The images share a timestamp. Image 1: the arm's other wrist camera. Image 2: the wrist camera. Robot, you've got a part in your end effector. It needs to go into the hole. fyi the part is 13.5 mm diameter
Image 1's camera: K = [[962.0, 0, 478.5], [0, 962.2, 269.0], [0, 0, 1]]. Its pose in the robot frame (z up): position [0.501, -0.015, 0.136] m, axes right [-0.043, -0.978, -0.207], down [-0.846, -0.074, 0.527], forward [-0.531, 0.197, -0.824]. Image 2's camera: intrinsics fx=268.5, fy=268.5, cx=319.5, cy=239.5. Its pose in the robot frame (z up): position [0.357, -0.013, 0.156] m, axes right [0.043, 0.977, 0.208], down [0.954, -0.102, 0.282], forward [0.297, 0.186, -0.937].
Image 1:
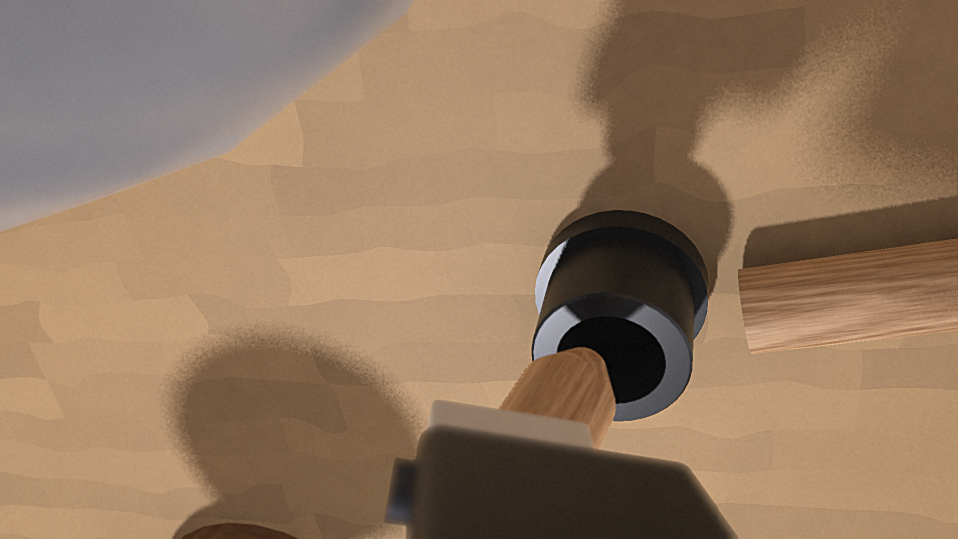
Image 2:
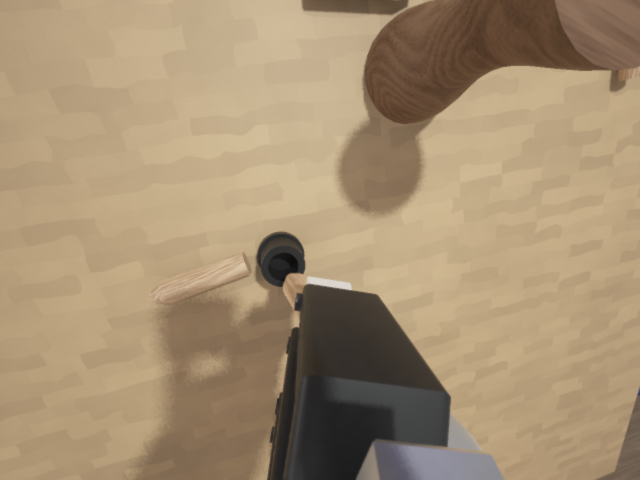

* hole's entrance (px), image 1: (610, 361)
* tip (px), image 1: (585, 366)
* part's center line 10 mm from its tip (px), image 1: (562, 405)
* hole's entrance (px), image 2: (283, 267)
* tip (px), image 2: (291, 278)
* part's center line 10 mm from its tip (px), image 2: (297, 287)
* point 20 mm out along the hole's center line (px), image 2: (287, 283)
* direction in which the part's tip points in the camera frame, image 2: [-0.40, -0.32, 0.86]
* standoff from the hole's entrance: 6.9 mm
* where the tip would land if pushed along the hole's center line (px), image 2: (289, 273)
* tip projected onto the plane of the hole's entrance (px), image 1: (590, 337)
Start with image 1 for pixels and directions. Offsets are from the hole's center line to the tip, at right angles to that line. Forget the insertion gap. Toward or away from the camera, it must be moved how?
Away from the camera
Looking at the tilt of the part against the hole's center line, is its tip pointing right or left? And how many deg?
right, 12 degrees
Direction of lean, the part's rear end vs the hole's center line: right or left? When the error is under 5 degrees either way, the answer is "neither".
left
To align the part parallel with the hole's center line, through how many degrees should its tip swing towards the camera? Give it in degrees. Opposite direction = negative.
3
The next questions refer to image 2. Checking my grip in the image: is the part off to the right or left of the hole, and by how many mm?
Right, 2.4 mm
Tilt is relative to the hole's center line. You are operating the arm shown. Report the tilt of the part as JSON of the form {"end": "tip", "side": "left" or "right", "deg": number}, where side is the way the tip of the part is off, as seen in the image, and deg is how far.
{"end": "tip", "side": "left", "deg": 11}
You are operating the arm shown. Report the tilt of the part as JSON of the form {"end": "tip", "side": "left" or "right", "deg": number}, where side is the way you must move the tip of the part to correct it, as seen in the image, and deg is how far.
{"end": "tip", "side": "right", "deg": 11}
